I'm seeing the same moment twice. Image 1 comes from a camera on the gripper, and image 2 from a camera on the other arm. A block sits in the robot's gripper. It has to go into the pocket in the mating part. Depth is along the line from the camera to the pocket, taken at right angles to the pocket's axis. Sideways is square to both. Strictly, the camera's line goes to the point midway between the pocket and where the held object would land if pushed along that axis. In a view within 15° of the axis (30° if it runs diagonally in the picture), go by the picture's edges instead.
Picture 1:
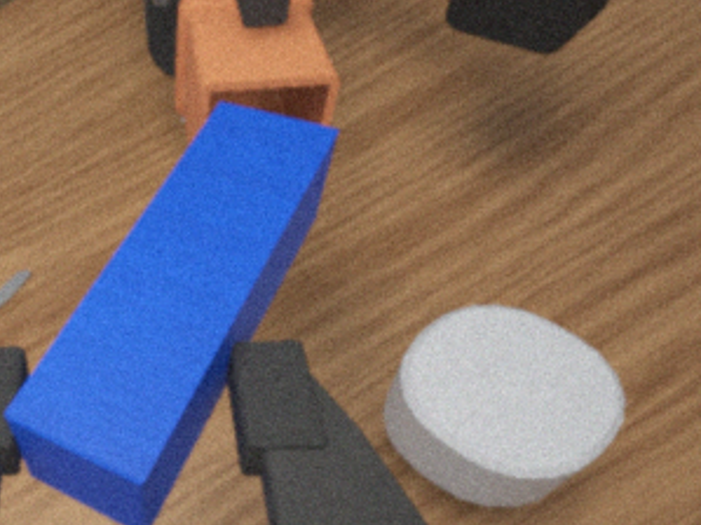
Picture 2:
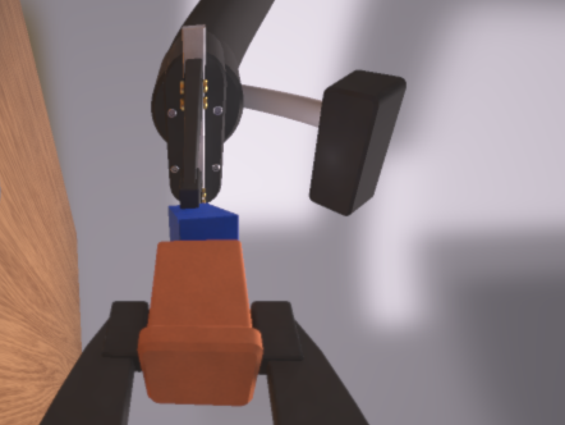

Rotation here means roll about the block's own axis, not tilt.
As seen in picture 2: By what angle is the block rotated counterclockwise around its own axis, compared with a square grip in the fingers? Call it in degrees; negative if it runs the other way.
-2

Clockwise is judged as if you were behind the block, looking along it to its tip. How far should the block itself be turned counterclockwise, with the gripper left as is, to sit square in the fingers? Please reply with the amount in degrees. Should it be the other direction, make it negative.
-2

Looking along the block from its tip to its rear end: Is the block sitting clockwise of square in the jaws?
Yes

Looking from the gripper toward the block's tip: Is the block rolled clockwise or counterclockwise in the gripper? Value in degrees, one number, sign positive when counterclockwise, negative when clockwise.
2
